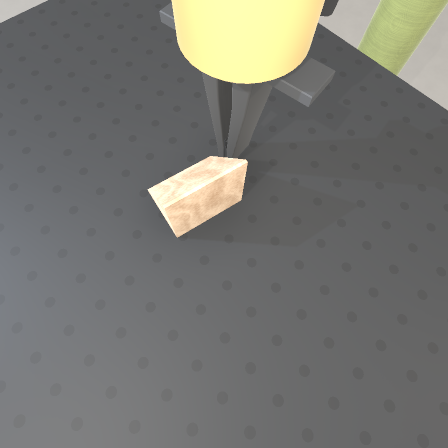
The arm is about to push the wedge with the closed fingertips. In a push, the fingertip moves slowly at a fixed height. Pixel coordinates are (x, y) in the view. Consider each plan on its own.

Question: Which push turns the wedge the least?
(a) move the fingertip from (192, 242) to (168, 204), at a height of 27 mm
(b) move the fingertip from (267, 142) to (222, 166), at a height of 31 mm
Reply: (b)

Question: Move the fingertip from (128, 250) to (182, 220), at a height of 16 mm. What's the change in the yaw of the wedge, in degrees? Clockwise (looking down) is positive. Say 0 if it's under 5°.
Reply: -21

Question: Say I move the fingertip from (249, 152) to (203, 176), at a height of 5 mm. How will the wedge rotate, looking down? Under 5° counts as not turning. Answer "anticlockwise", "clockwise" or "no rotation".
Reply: anticlockwise

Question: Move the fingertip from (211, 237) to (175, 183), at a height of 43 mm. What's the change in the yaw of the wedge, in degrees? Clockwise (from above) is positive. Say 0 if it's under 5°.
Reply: 27

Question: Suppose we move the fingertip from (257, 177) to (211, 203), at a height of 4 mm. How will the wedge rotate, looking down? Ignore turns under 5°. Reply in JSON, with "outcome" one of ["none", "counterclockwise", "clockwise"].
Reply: {"outcome": "clockwise"}
